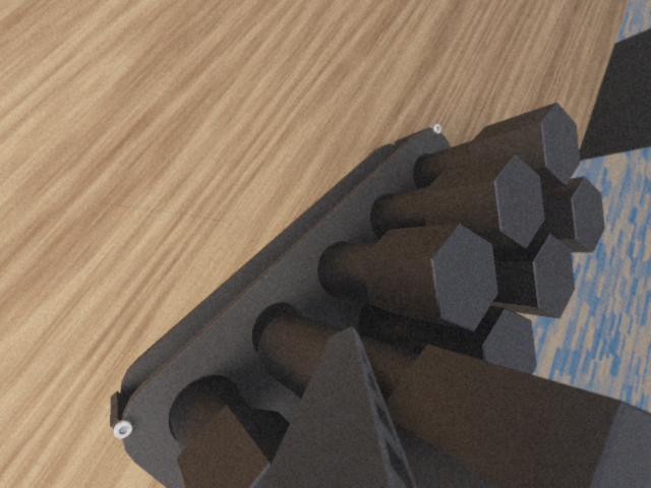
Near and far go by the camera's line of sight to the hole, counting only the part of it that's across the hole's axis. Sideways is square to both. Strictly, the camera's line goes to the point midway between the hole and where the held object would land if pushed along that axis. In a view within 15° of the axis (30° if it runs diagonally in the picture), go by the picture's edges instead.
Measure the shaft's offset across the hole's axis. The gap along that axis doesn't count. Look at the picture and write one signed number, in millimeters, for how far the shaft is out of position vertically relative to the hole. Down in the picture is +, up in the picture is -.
+4 mm
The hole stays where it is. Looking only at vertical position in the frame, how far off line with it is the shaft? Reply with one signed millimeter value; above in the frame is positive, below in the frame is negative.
-4 mm
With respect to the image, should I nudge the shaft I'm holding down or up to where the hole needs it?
up
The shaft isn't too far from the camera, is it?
No, it isn't.
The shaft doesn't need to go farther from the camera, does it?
Yes, it does.
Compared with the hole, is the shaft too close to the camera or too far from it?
Too close
